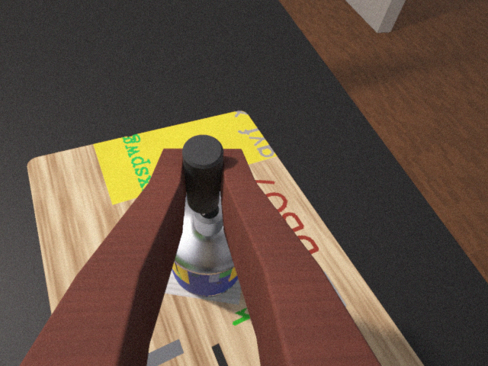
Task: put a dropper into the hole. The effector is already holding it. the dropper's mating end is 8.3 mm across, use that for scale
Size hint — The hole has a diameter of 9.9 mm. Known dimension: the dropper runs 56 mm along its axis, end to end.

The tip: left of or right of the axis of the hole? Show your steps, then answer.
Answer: Tip at (203, 213), hole at (209, 209)
Gap along the axis ≈ 0.2 mm
Pushed straight in, it lands at (203, 213)
Its miss has a component of 5.8 px left
Scale that way ≈ 2.03 px/mm
Offset = 5.8 / 2.03 = 2.9 mm
So: Left
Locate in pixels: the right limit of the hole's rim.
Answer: (219, 209)
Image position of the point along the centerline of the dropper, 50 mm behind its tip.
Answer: (203, 159)
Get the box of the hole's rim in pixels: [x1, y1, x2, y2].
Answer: [199, 200, 219, 218]
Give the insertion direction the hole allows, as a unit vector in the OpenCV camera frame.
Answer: [-0.10, 0.47, 0.87]
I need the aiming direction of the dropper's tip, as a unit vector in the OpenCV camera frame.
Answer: [-0.10, 0.47, 0.87]
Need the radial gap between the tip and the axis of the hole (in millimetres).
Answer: 3.7 mm
